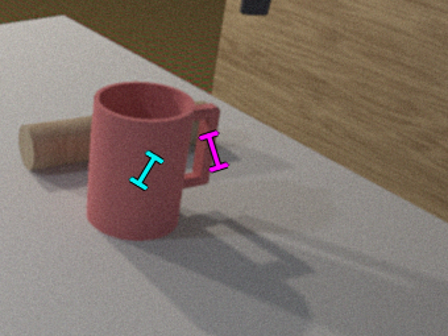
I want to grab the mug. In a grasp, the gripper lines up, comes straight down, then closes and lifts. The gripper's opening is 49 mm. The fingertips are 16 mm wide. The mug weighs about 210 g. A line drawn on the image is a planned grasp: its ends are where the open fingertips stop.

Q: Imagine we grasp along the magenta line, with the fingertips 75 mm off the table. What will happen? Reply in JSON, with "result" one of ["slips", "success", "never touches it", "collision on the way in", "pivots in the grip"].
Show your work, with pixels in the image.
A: Open fingertips: (218, 167) and (208, 135)
Way in: clear.
Between the pads: nothing. They close 5 mm to the side of it.
Answer: {"result": "never touches it"}
